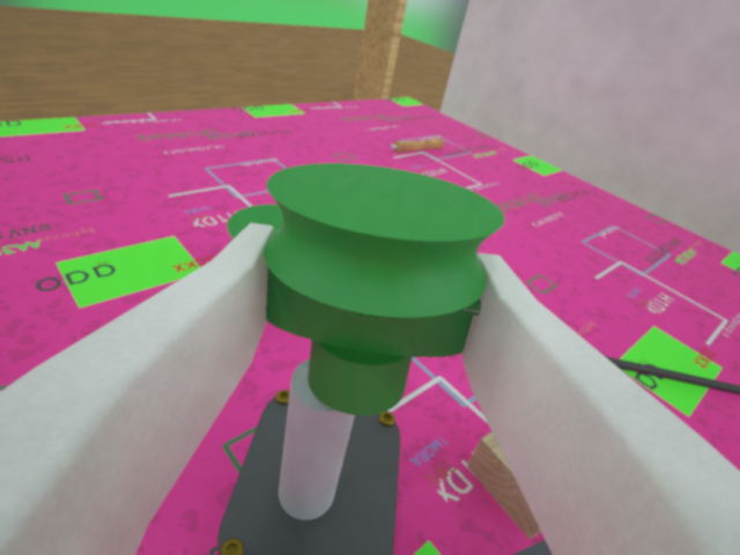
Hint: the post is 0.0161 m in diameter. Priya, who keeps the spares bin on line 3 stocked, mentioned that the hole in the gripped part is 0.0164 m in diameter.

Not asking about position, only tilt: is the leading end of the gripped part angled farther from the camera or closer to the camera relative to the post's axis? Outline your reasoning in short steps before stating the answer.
If it were straight, the gripped part would be seen about 41° from end-on
It's seen about 51° from end-on
Its top leans 51 - 41 = 10° farther from the camera, so its leading end points closer to the camera
Answer: Closer

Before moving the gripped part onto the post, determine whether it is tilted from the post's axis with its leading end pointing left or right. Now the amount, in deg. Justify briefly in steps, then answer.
Leading end at (356, 381)
30 mm back along its center line: (375, 261)
If it were straight, that would be at (382, 275)
The difference has a component of 8.5 px left
At about 5.21 px/mm, that's 8.5 / 5.21 = 1.6 mm
Its top leans asin(1.6 / 30) = 3° that way, so its leading end points right
Answer: Right, 3°

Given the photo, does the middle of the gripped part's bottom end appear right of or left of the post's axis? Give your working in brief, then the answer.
Leading end at (356, 381), post at (326, 382)
Gap along the axis ≈ 2.2 mm
Pushed straight on, it lands at (355, 387)
Its miss has a component of 28.7 px right
Scale that way ≈ 4.38 px/mm
Offset = 28.7 / 4.38 = 6.6 mm
Answer: Right

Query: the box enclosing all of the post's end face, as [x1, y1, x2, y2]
[291, 356, 361, 411]

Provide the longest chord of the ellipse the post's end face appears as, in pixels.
70 px

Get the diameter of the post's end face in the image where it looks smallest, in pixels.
55 px

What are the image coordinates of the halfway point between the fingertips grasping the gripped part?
(369, 285)

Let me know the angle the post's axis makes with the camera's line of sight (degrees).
40°

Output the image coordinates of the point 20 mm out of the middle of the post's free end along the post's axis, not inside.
(338, 317)

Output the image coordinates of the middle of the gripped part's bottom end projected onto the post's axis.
(328, 375)
